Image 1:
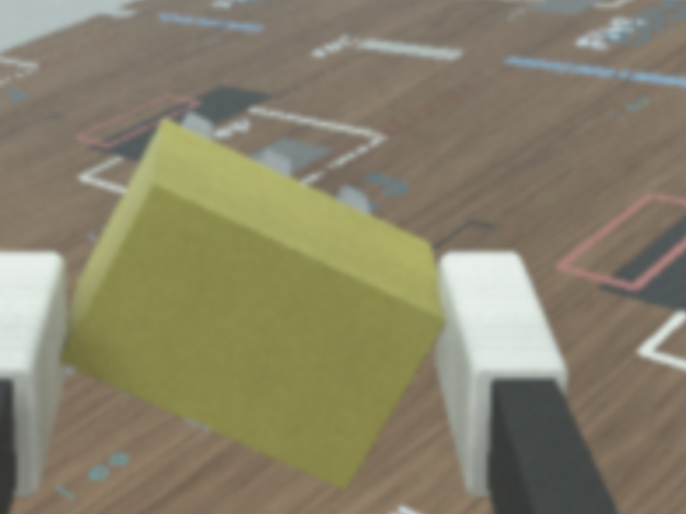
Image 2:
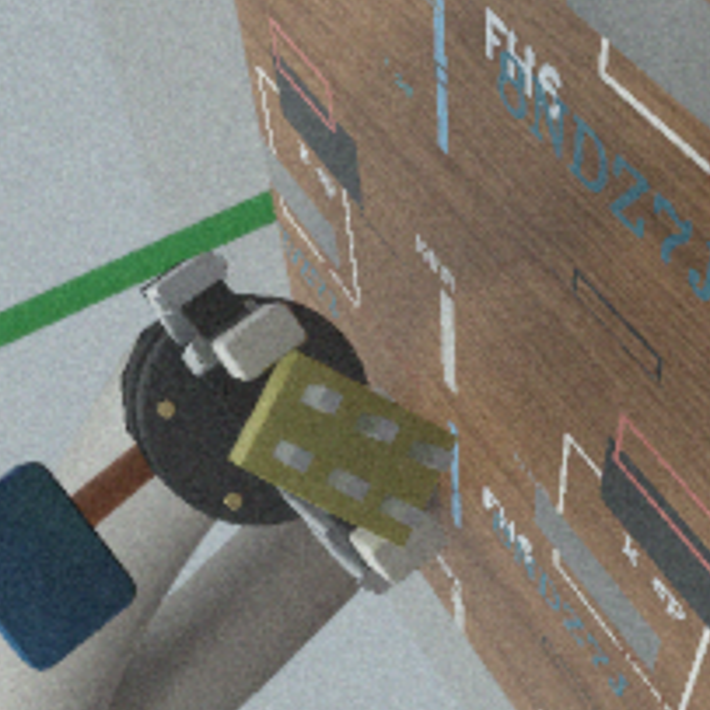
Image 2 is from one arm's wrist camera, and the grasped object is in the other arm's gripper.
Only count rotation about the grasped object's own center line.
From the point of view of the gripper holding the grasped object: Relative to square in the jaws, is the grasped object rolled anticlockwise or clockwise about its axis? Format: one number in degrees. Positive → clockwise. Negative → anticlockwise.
26.9
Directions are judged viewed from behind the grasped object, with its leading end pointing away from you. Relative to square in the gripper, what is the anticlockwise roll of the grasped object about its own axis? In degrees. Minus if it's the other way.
-26.9
